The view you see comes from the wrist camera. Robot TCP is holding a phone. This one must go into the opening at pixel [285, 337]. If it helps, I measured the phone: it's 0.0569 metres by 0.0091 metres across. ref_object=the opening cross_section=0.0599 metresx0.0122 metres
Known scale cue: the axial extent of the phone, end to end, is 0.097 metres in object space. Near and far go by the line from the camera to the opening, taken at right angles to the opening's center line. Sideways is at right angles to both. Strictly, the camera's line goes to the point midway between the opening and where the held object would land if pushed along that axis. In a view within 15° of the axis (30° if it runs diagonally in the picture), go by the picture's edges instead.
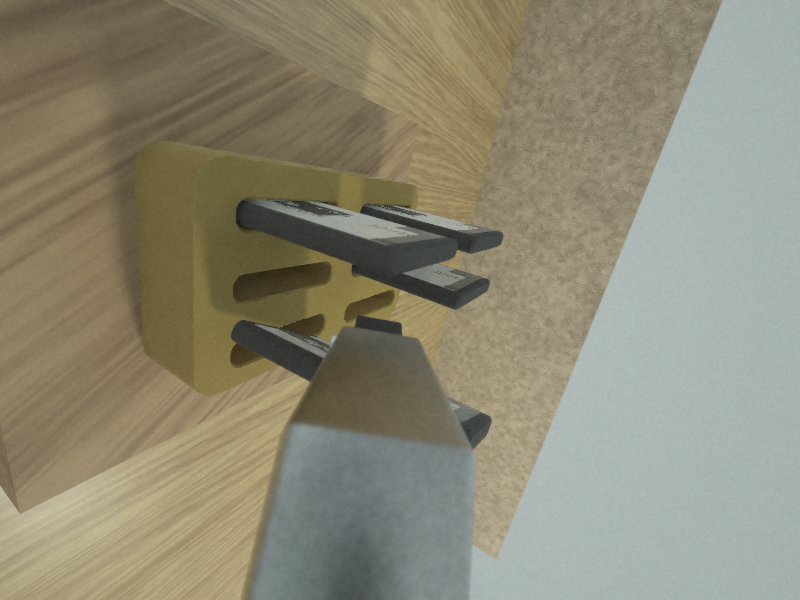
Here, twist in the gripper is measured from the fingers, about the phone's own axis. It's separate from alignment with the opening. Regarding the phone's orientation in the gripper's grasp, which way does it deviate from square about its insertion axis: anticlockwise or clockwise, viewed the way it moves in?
Clockwise
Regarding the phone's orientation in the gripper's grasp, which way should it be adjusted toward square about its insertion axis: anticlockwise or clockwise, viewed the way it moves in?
Anticlockwise
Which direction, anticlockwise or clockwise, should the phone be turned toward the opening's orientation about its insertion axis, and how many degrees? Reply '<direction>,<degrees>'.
anticlockwise,26
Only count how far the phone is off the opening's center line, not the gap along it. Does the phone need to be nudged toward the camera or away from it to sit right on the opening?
Away from it
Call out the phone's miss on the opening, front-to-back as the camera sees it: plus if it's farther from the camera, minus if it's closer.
-13.6 mm
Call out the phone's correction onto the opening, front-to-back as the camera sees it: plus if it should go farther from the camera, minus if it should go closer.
+13.6 mm
